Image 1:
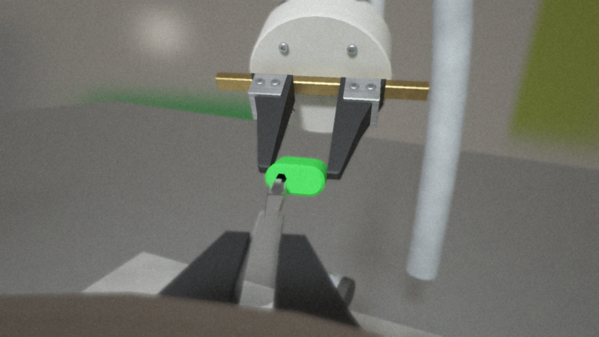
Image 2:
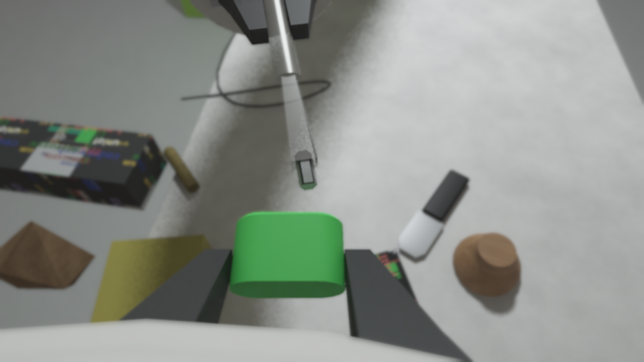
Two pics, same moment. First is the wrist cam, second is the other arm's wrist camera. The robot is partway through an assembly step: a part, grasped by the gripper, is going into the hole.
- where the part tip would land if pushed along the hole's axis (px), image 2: (308, 221)
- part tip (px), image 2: (308, 186)
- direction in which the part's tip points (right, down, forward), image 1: [0.01, -0.20, 0.98]
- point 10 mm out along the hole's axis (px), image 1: (275, 184)
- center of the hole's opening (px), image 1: (281, 178)
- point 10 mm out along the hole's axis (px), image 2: (313, 185)
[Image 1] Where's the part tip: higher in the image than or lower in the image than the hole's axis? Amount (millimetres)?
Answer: 0 mm
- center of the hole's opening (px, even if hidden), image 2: (312, 221)
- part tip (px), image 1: (278, 183)
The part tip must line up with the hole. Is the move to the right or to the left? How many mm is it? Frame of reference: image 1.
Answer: left, 1 mm
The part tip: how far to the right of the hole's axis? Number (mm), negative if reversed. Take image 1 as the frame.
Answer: +1
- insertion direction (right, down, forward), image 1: [0.19, -0.21, 0.96]
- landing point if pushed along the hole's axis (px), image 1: (283, 177)
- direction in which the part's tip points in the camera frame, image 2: [0.17, 0.84, -0.51]
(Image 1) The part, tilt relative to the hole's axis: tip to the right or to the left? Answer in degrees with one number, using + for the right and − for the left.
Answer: -10
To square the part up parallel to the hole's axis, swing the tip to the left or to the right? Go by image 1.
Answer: right
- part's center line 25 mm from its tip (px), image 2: (294, 109)
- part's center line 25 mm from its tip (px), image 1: (274, 203)
